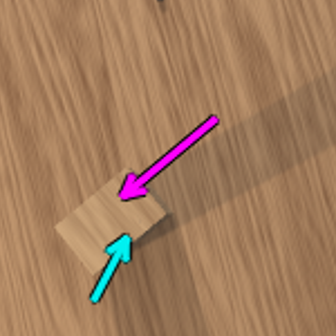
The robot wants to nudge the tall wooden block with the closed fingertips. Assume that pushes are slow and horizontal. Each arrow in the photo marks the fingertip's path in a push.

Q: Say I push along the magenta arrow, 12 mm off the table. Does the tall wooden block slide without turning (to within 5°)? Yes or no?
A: No
